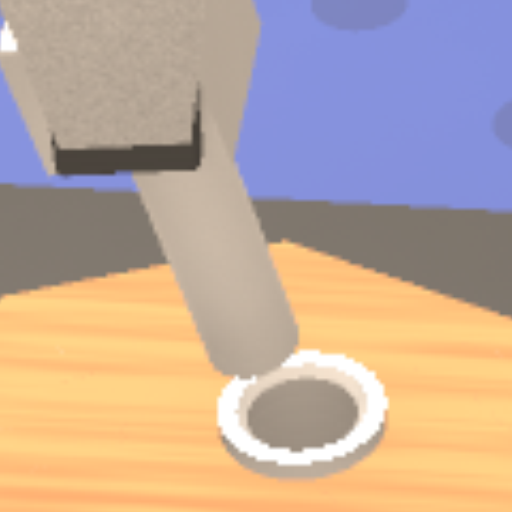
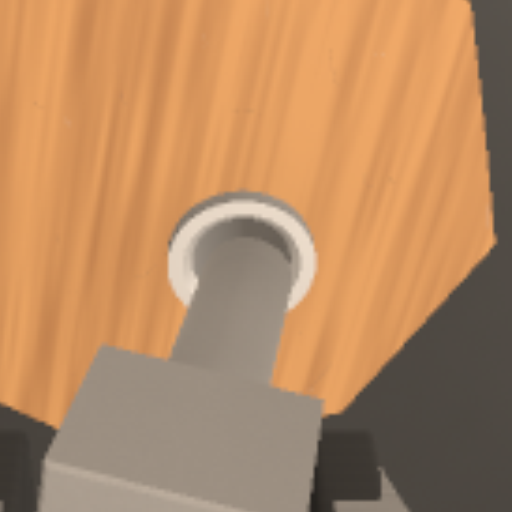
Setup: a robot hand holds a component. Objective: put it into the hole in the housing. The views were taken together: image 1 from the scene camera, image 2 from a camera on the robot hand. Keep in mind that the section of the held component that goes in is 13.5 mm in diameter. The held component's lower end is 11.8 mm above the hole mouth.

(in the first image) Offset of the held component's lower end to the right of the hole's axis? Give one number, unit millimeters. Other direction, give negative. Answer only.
-6
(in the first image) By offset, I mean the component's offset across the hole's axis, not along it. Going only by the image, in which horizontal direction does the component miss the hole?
Leftward
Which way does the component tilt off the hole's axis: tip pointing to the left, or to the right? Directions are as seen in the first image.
right
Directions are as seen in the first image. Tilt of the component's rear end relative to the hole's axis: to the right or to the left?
left
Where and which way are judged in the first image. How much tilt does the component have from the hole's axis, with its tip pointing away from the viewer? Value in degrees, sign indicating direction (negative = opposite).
10
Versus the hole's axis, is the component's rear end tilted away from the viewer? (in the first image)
no
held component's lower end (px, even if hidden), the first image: (255, 346)
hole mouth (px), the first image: (302, 406)
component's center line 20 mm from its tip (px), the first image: (219, 258)
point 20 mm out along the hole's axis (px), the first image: (292, 300)
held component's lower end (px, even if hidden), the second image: (248, 276)
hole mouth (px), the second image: (241, 265)
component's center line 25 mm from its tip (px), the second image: (225, 351)
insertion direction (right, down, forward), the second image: [0.00, -0.69, 0.72]
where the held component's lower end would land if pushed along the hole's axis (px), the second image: (244, 234)
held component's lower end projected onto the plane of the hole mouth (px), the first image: (260, 408)
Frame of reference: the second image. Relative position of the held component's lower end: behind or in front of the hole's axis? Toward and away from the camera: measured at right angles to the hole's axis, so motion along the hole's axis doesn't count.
in front
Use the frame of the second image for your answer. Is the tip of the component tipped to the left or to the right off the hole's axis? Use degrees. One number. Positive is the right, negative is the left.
9
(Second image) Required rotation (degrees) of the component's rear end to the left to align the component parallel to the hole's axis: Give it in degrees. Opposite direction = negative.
-9
